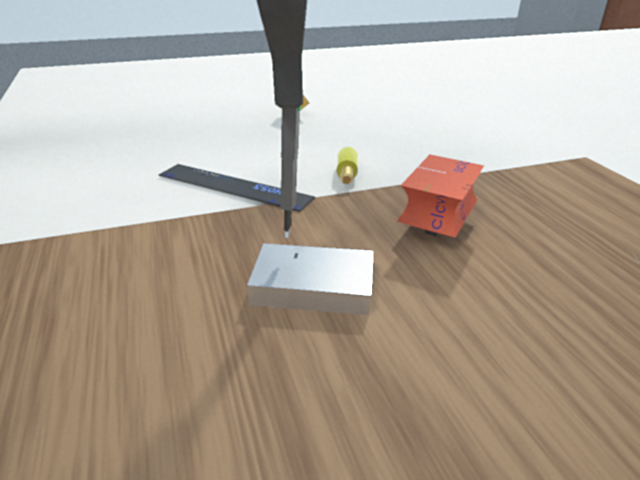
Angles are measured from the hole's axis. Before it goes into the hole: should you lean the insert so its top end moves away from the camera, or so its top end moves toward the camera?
toward
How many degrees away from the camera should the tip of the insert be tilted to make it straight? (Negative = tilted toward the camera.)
3.8°
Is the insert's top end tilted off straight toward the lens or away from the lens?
Away from the lens, 3.8 degrees.
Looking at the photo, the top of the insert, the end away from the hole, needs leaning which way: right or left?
left
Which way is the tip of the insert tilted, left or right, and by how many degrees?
Left, 3.1 degrees
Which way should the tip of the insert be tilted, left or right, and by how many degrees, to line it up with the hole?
Right, 3.1 degrees
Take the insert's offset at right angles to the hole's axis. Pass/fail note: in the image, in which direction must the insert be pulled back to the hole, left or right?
Right
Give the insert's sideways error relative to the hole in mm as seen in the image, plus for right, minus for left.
-3.7 mm
